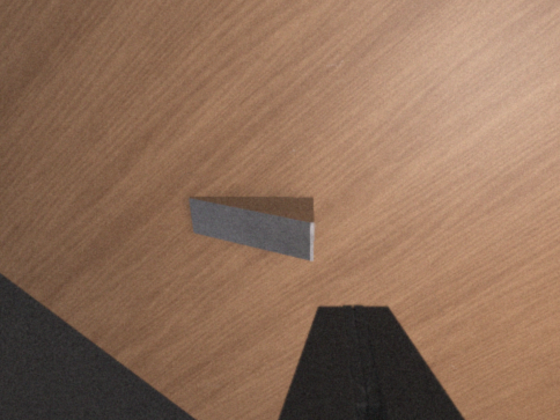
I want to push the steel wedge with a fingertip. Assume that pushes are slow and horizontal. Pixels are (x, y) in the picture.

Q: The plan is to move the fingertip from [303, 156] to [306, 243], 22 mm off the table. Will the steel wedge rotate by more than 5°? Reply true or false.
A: true

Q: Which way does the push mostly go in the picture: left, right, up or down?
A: down
